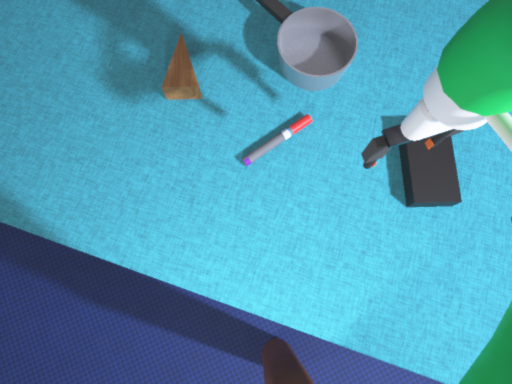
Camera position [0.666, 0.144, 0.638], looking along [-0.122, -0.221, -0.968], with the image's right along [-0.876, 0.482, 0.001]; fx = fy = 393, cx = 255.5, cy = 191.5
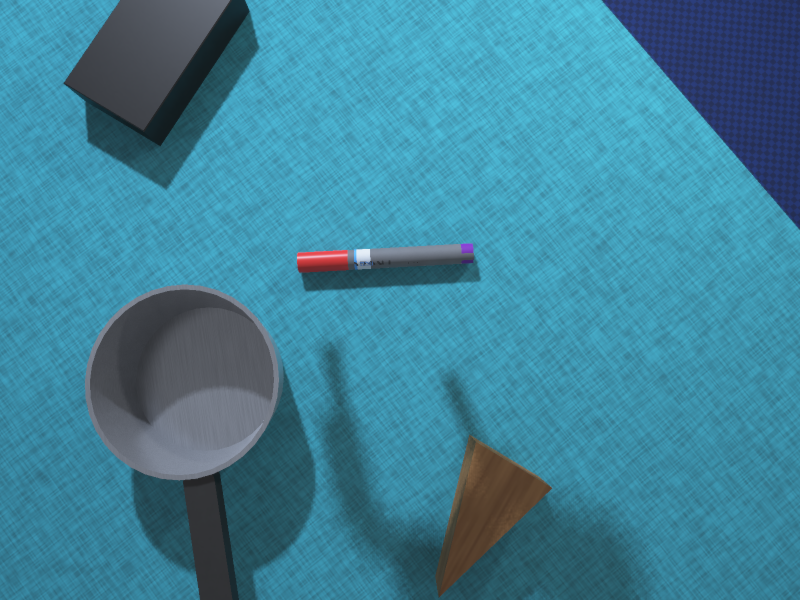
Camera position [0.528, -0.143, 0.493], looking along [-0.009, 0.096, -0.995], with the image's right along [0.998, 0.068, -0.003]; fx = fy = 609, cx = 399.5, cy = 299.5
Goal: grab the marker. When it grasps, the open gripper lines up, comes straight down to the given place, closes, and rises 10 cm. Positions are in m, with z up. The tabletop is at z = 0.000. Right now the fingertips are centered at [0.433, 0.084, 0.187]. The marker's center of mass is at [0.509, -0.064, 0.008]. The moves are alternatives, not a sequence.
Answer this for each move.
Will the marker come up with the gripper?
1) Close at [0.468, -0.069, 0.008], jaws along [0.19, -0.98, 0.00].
Yes.
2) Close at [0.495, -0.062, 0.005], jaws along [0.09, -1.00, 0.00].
Yes.
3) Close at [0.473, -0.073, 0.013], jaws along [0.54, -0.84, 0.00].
No.
